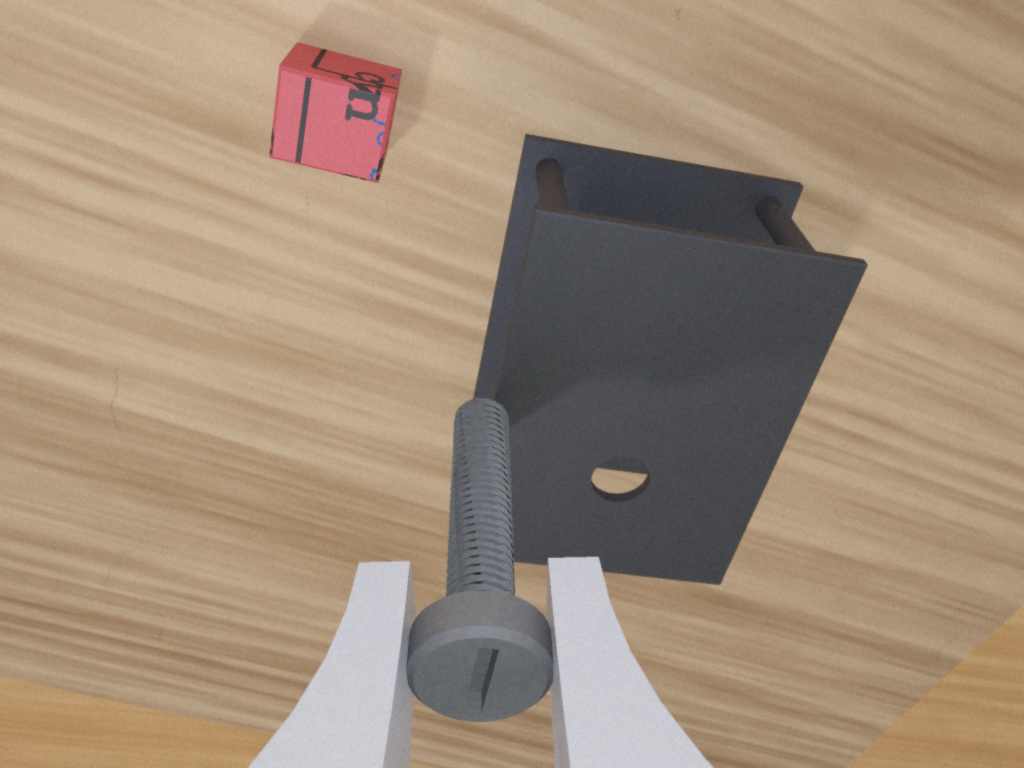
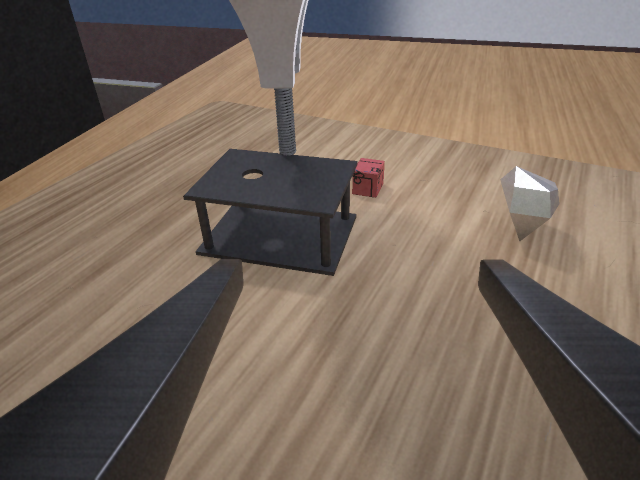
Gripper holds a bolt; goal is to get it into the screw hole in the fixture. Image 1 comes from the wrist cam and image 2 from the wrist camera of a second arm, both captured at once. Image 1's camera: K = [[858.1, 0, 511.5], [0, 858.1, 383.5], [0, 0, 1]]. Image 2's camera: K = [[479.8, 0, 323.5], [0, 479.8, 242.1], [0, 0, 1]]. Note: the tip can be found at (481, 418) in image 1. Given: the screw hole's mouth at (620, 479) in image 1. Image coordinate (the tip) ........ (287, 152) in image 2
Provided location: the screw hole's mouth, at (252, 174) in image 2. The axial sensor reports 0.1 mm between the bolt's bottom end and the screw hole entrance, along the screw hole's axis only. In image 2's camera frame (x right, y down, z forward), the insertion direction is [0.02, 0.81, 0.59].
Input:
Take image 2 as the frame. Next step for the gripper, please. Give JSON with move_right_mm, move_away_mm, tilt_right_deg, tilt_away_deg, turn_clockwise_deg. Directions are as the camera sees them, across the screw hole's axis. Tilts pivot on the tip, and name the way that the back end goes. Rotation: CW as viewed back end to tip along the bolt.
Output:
{"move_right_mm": -20.3, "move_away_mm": -22.8, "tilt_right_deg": 0, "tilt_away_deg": 0, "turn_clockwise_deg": 0}
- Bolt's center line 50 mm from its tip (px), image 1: (480, 642)
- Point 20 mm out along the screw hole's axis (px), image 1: (636, 555)
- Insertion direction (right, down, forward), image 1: [-0.03, -0.56, 0.83]
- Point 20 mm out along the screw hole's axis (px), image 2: (248, 138)
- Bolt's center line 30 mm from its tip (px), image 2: (284, 100)
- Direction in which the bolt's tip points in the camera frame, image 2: [0.02, 0.81, 0.59]
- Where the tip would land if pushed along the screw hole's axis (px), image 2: (287, 152)
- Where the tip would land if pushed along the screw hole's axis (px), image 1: (481, 418)
